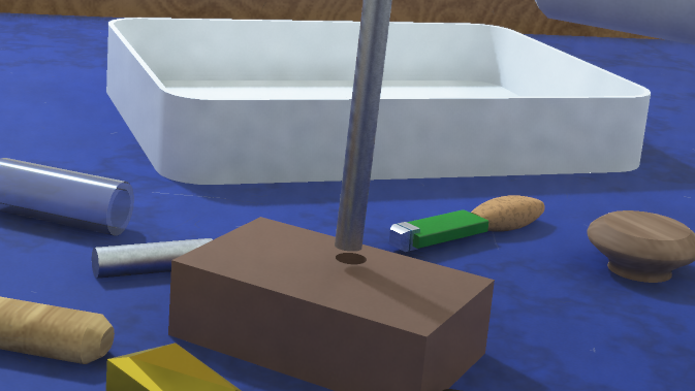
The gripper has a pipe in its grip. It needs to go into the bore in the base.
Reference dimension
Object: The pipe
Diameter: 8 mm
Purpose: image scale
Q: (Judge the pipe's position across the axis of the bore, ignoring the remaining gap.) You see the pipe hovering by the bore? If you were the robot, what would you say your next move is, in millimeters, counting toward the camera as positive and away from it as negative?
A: -5.0 mm

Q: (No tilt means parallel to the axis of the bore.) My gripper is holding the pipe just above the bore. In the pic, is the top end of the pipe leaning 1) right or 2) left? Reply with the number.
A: 1

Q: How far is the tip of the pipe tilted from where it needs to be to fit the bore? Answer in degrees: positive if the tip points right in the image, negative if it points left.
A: -2°

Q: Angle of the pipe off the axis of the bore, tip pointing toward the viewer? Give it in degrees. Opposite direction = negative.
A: +3

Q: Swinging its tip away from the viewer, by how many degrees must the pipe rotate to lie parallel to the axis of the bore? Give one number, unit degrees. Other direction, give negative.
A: +3
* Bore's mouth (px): [351, 258]
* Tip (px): [348, 246]
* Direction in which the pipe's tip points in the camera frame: [-0.11, 0.97, 0.22]
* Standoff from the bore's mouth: 5.5 mm
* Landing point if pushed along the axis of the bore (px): [346, 264]
